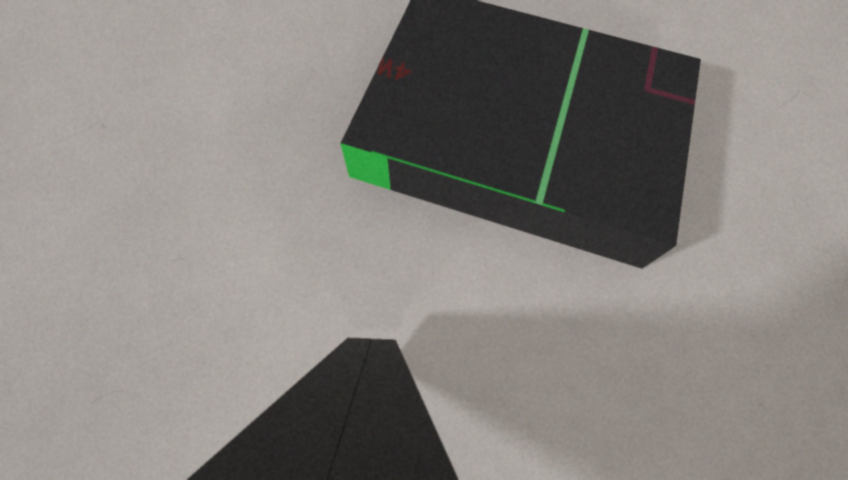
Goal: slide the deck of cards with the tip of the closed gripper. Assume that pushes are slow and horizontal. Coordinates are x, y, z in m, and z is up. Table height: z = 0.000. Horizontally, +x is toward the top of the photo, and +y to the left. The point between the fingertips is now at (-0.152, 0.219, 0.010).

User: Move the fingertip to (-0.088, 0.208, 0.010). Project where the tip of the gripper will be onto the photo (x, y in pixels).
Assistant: (422, 124)

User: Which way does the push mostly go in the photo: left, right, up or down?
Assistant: up

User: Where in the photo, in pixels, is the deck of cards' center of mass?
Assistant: (523, 118)

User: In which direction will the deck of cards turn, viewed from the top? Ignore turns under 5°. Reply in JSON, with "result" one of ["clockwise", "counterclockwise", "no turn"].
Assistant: {"result": "clockwise"}
